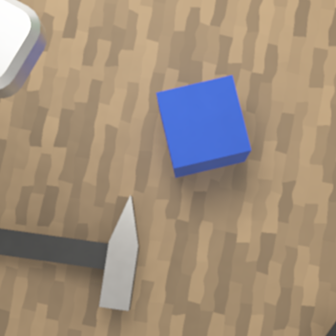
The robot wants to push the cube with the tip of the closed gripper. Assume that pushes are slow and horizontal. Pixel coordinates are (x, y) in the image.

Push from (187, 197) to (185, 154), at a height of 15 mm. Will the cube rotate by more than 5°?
Yes.
